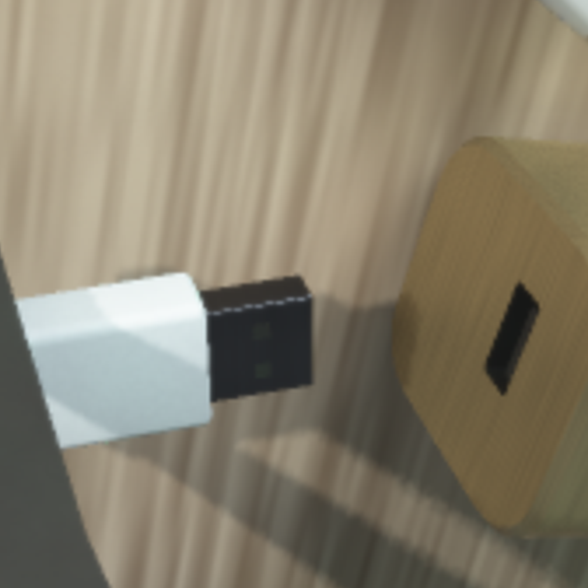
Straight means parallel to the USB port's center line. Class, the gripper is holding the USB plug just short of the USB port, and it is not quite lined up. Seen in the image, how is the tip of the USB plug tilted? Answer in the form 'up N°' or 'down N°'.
up 11°

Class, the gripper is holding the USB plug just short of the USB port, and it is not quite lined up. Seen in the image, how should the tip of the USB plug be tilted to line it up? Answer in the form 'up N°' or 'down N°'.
down 11°

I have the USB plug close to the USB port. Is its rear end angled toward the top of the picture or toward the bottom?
Bottom

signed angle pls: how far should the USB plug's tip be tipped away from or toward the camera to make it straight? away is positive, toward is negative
+10°

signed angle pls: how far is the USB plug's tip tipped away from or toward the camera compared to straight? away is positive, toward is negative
-10°

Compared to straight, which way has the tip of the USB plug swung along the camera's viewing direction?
Toward the camera
